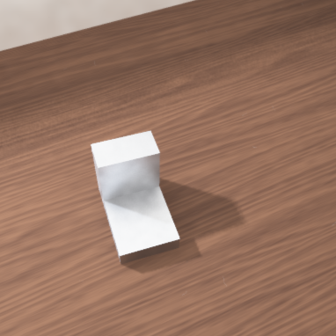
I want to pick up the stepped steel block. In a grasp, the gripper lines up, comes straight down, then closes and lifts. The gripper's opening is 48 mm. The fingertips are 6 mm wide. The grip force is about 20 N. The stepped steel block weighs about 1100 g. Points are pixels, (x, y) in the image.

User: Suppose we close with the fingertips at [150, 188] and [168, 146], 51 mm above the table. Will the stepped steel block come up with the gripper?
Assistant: No
